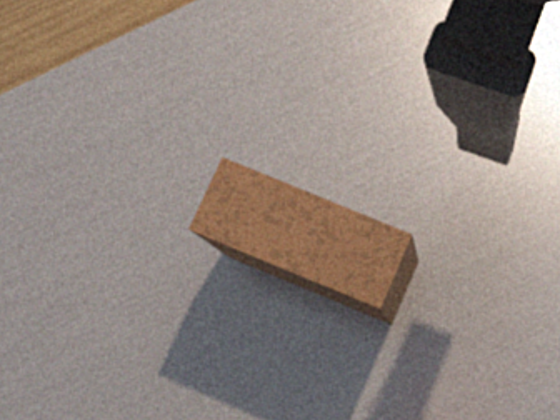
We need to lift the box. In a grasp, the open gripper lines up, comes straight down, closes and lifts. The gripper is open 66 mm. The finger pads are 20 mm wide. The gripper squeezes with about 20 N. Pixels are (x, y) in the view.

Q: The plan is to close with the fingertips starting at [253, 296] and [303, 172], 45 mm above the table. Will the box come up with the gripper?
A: Yes
